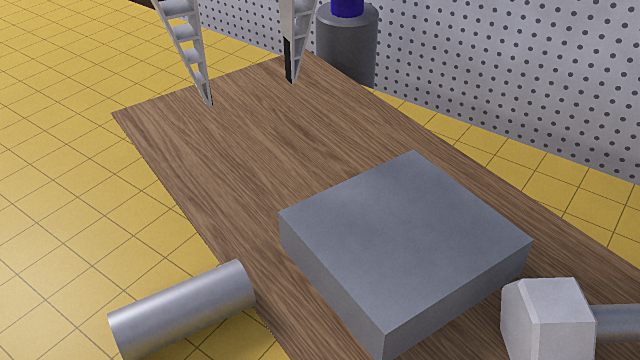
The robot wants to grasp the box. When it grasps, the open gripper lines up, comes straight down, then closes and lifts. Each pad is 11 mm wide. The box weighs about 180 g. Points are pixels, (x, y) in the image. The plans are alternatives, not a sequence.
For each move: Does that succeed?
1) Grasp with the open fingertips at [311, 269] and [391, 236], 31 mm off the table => No.
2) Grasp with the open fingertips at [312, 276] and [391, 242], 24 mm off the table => No.
